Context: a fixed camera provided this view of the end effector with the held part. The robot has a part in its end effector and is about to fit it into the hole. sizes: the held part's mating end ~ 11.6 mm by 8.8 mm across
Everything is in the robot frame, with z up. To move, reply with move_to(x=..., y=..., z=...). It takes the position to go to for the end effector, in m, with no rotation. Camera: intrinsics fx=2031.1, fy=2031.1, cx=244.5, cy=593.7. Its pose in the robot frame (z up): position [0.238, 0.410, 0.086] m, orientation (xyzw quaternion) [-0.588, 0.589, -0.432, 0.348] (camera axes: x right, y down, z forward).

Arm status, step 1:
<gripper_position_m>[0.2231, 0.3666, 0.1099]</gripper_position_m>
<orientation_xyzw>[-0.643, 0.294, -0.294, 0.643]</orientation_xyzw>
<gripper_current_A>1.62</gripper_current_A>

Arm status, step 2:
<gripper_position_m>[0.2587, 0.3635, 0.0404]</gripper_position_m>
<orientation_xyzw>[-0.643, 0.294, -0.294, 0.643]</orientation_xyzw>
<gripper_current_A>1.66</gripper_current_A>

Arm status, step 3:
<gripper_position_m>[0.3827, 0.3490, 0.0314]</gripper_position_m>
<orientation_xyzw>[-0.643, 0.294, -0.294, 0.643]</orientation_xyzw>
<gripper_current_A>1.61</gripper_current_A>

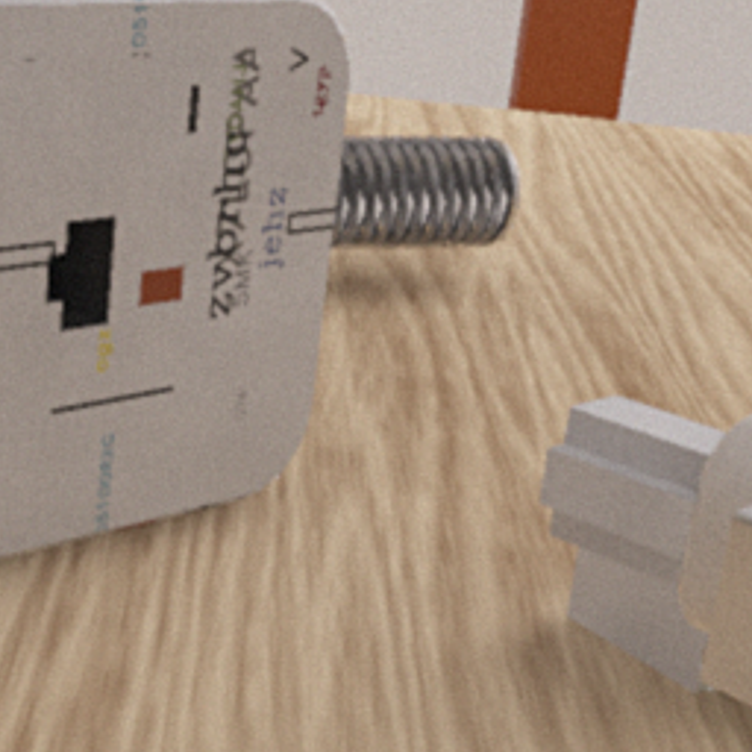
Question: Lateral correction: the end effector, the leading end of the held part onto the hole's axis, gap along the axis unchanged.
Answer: move_to(x=0.3824, y=0.3494, z=0.0324)
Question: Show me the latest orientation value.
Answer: [-0.643, 0.294, -0.294, 0.643]
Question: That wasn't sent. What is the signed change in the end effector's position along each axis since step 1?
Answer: [0.1596, -0.0176, -0.0785]
